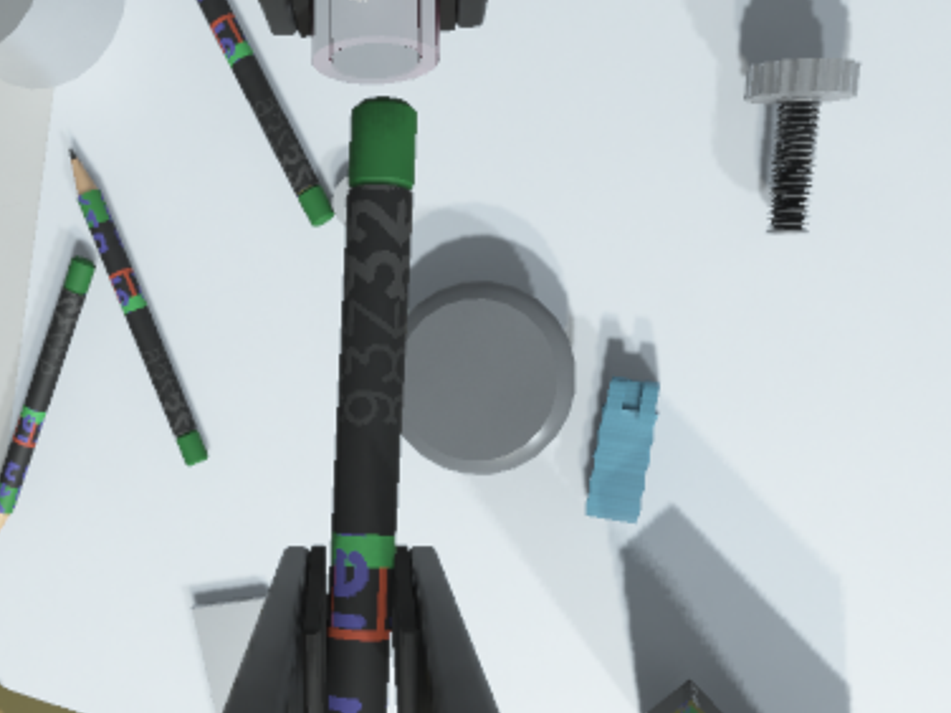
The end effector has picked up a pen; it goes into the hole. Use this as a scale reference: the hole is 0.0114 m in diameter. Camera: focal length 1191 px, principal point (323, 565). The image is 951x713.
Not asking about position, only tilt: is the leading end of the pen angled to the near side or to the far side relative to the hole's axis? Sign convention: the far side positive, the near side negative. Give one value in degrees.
-0.7
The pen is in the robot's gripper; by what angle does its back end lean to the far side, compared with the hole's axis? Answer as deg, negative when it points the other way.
0.7
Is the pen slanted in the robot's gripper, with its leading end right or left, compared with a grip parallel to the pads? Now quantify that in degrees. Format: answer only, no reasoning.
Right, 3.1°
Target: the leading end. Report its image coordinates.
(384, 105)
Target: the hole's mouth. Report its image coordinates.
(375, 61)
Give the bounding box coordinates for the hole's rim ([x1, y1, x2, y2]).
[330, 43, 420, 78]
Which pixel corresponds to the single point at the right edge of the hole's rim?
(420, 60)
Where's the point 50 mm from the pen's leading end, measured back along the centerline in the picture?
(365, 497)
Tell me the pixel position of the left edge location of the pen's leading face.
(359, 104)
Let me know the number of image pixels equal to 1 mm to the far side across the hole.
3.0
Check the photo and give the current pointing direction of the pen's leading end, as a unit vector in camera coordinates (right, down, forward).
[0.05, -1.00, -0.06]
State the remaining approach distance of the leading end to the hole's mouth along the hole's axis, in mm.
5.1 mm
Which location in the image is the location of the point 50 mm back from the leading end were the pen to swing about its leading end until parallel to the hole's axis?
(386, 497)
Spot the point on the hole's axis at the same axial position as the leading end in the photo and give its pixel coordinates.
(375, 102)
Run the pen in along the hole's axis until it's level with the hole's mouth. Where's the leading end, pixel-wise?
(384, 64)
